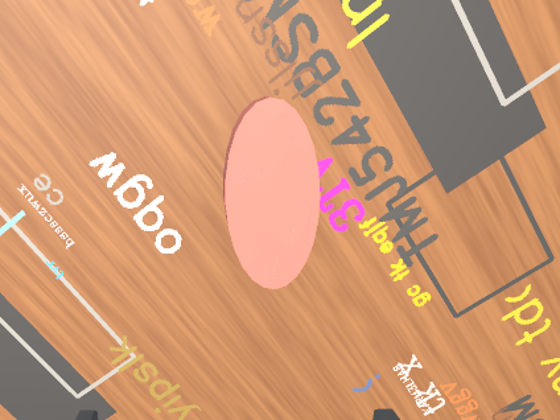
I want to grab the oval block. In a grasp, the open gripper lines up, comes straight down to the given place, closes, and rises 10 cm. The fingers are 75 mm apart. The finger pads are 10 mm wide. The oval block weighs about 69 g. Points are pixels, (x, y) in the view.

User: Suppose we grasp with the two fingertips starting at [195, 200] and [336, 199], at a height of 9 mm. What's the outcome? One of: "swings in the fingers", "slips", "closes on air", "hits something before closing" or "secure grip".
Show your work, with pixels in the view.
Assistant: Way in: clear.
The fingers overlap it by 12 mm from their tips.
Width at the pads: 47 mm
Once gripped, the pads press on it head-on.
Weight: about 69 g
Center of mass: [269, 196], 2 mm horizontally from the middle of where it's gripped
The pads can hold that.
Answer: secure grip
